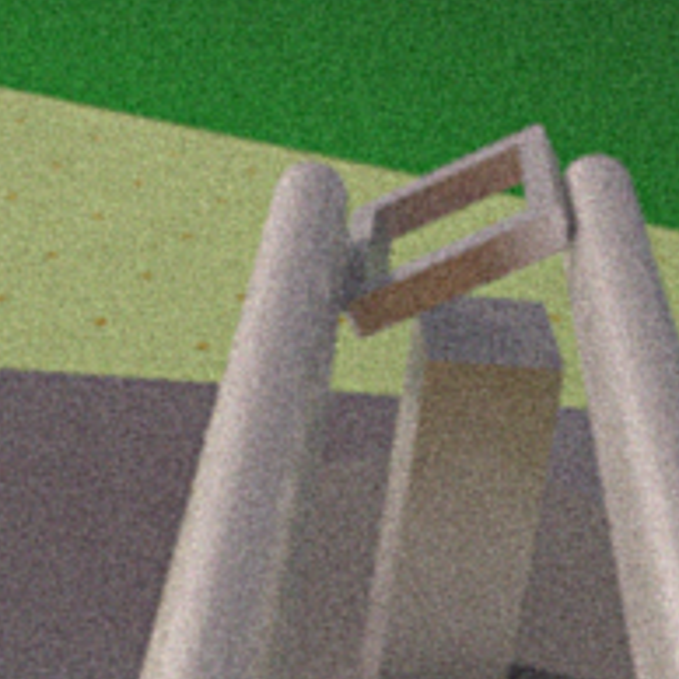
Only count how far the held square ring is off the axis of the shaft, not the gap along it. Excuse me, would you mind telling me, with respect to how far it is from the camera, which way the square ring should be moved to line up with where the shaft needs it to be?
Nearer the camera
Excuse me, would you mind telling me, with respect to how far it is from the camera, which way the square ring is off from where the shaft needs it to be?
Too far from the camera
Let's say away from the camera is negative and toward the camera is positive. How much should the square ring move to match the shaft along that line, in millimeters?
+2.5 mm
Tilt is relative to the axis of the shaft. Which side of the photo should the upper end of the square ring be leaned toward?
The right.
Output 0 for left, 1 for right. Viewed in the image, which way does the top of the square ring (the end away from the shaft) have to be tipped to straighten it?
1
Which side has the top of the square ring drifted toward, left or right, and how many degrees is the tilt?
Left, 34.3°
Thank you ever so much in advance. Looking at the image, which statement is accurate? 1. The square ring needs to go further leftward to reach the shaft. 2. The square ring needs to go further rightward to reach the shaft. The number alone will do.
2
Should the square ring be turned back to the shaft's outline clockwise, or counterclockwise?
counterclockwise
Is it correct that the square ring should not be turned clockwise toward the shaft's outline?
Yes
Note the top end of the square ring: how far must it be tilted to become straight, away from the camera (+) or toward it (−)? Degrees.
3.4°
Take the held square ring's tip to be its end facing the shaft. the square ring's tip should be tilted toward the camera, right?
yes
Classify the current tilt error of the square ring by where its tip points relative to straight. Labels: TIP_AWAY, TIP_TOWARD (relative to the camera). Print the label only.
TIP_AWAY
